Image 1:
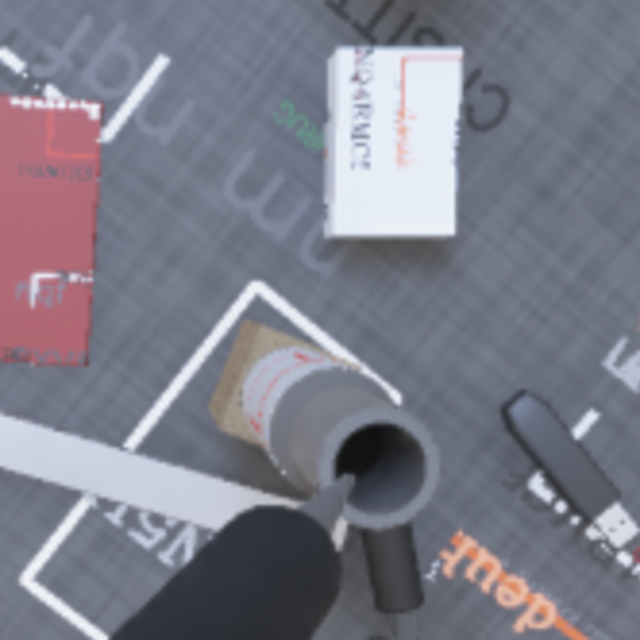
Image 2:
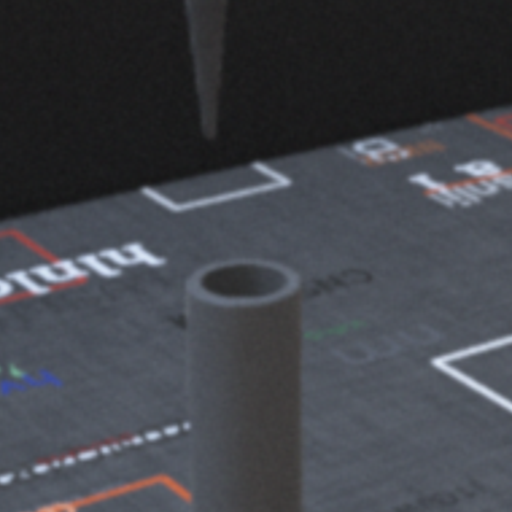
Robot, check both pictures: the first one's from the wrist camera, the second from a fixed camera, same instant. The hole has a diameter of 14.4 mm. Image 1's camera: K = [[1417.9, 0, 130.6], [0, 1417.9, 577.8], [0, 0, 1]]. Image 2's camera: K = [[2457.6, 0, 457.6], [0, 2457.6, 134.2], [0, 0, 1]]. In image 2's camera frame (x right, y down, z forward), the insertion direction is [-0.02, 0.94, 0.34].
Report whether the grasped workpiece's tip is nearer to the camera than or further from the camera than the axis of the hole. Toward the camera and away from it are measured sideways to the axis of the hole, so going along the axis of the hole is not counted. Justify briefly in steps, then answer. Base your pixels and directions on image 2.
Tip at (209, 135), hole at (244, 280)
Gap along the axis ≈ 28.1 mm
Pushed straight in, it lands at (212, 299)
Its miss has a component of 18.0 px nearer to the camera
Scale that way ≈ 2.43 px/mm
Offset = 18.0 / 2.43 = 7.4 mm
So: nearer
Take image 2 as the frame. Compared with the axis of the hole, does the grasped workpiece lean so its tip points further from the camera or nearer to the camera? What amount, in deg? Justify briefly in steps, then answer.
If it were straight, the grasped workpiece would be seen about 70° from end-on
It's seen about 51° from end-on
Its rear end leans 70 - 51 = 19° nearer to the camera, so its tip points further from the camera
So: further, 19°
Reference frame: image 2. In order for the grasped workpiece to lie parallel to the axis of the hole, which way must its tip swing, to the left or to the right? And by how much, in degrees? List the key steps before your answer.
Tip at (209, 135)
20 mm back along its center line: (206, 33)
If it were straight, that would be at (207, 12)
The difference has a component of 0.9 px to the left
At about 6.57 px/mm, that's 0.9 / 6.57 = 0.1 mm
Its rear end leans asin(0.1 / 20) = 0° that way
So: 0°
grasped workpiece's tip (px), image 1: (348, 479)
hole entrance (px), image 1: (379, 469)
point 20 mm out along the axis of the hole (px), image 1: (402, 487)
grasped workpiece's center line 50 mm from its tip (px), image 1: (253, 596)
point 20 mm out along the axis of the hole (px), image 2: (242, 166)
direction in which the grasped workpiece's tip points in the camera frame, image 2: [-0.04, 0.77, 0.63]
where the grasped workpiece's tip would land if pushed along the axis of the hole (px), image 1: (323, 454)
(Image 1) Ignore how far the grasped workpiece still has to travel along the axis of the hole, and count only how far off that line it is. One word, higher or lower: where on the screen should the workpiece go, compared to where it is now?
lower
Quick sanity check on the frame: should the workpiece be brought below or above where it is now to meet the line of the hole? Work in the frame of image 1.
Below
